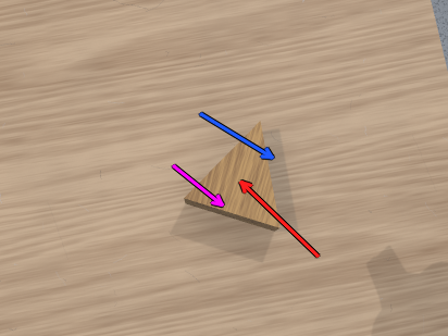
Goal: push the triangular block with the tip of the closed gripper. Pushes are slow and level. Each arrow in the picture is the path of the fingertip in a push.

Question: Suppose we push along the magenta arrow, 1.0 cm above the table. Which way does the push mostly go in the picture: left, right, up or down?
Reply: right

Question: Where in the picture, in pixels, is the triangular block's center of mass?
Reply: (240, 185)

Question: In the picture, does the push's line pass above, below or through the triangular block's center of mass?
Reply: Below it

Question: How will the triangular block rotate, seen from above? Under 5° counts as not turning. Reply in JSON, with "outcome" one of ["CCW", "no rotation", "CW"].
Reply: {"outcome": "CCW"}
